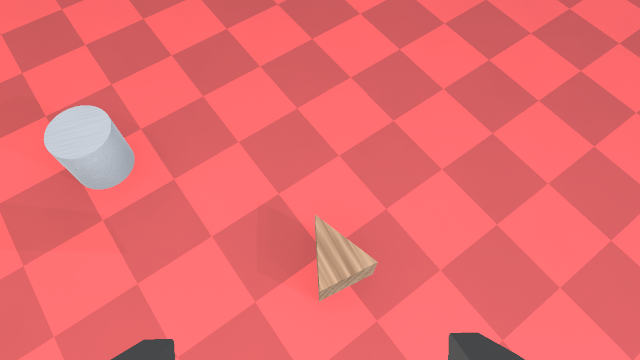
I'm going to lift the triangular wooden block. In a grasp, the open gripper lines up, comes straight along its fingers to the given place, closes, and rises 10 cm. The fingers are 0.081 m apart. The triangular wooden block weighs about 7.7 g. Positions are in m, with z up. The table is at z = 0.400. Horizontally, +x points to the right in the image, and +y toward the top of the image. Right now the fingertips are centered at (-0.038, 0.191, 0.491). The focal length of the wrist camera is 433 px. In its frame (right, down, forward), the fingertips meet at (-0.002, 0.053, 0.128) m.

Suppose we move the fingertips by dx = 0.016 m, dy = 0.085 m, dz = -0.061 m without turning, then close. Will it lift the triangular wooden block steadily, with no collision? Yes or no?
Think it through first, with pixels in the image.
Open fingertips: (265, 193) and (423, 191)
Their height above the table: 0.031 m
Way in: clear.
Between the pads: nothing. They close 0.009 m to the side of it.
Answer: No

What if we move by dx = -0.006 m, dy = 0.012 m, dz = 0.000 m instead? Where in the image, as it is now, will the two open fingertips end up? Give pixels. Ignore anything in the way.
(162, 319) and (424, 313)
